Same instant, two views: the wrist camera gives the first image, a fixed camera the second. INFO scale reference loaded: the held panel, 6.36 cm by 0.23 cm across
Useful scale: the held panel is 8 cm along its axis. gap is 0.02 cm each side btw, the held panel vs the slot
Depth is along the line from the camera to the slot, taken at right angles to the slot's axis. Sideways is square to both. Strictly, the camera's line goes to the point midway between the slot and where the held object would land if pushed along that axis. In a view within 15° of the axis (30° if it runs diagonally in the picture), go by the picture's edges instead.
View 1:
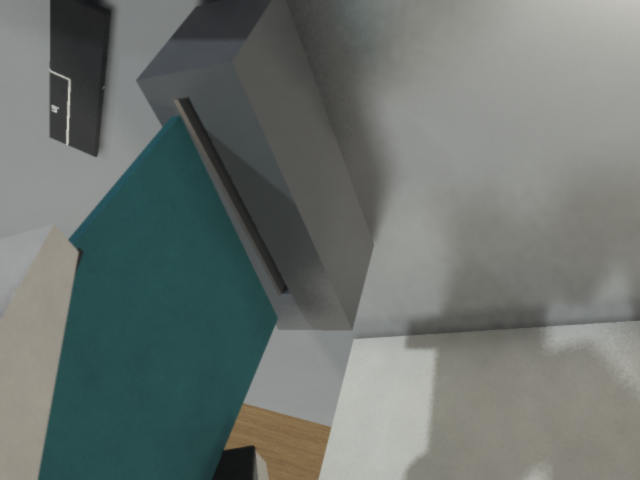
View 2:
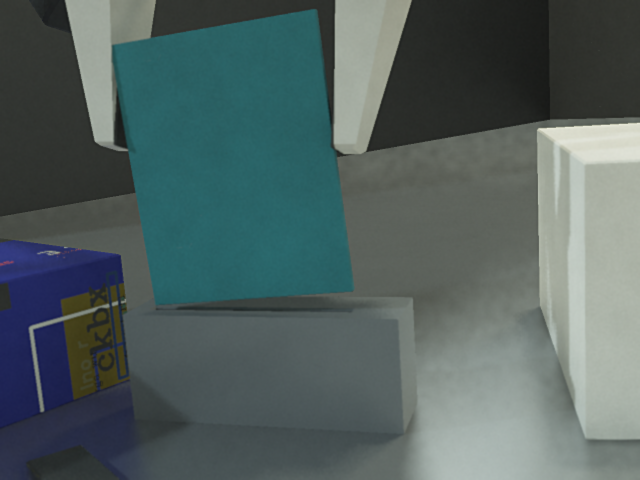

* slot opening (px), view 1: (240, 211)
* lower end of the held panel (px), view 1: (231, 229)
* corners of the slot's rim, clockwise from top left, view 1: (176, 101), (187, 99), (290, 295), (281, 295)
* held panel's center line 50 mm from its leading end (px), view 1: (135, 399)
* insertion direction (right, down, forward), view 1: [0.25, -0.71, 0.66]
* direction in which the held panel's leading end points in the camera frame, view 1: [0.27, -0.65, 0.71]
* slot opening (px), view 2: (249, 309)
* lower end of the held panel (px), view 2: (251, 297)
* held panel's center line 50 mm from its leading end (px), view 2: (225, 131)
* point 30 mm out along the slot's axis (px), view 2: (240, 211)
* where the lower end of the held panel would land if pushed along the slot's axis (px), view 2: (252, 311)
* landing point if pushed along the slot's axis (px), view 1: (236, 217)

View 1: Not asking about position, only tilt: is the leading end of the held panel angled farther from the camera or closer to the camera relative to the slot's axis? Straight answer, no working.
farther

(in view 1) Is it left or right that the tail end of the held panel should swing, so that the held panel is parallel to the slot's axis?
right

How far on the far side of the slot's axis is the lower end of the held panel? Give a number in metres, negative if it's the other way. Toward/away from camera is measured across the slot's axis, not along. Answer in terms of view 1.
0.0029

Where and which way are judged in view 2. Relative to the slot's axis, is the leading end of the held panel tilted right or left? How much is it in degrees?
right, 3.9°
